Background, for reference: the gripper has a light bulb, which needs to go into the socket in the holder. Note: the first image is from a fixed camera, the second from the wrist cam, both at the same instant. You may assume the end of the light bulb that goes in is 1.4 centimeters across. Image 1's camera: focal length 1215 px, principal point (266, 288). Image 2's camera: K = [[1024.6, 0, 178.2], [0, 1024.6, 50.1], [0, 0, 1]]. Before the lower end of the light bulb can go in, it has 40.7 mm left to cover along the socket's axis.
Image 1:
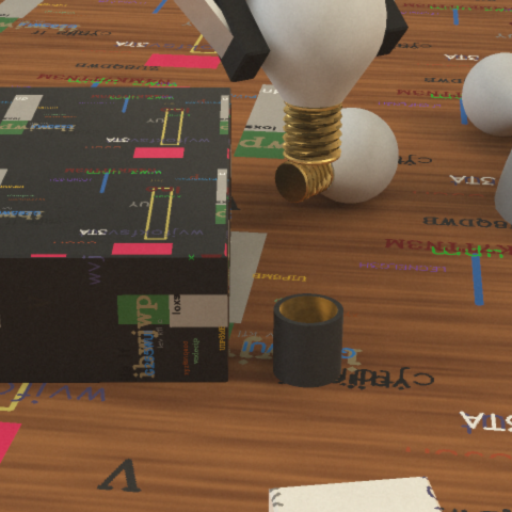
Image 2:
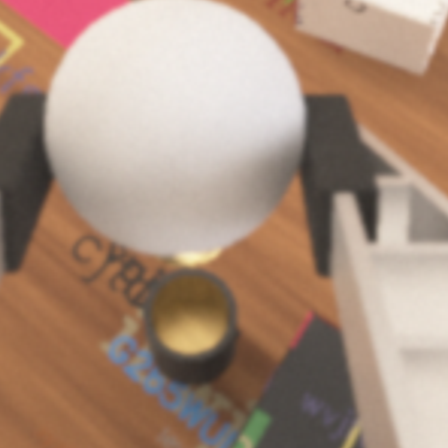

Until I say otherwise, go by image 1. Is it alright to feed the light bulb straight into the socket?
Yes. It's lined up and straight, so slide it straight in.
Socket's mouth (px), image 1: (308, 309)
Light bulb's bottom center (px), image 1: (311, 156)
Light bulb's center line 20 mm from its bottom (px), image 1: (313, 72)
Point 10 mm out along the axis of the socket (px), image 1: (309, 273)
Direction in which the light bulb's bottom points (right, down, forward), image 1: [0.00, 0.90, 0.44]
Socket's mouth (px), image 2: (190, 313)
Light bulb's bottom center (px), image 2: (184, 225)
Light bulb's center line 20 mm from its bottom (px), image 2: (179, 168)
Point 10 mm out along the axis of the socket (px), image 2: (188, 294)
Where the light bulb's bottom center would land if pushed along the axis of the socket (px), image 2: (191, 312)
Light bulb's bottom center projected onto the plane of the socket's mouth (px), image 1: (307, 309)
